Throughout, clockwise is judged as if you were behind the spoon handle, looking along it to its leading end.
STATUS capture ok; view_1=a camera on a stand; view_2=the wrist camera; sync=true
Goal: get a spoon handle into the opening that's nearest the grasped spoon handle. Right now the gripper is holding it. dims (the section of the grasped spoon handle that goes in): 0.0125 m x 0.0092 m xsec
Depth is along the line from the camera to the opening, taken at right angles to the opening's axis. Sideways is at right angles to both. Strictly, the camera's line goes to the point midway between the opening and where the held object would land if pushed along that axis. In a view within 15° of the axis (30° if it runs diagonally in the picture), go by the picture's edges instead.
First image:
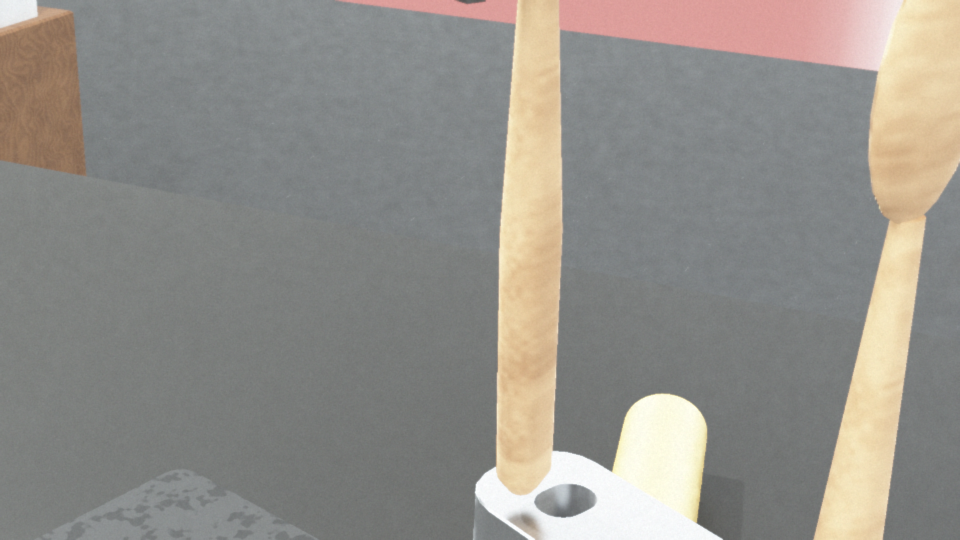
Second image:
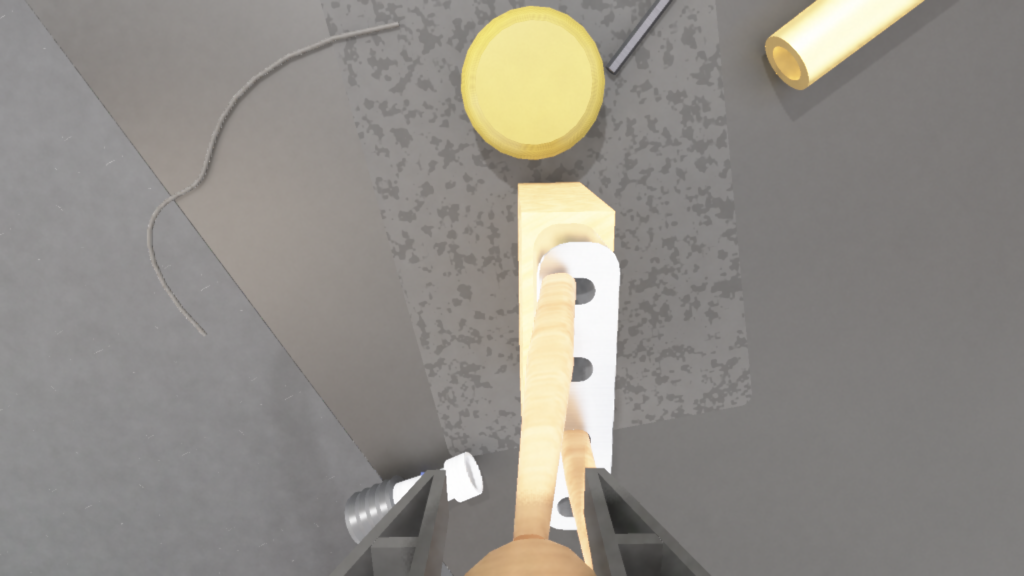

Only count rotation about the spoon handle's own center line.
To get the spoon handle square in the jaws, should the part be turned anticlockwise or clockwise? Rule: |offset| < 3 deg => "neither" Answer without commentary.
clockwise
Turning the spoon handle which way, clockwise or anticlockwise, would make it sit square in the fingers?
clockwise
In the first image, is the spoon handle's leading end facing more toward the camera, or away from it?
away
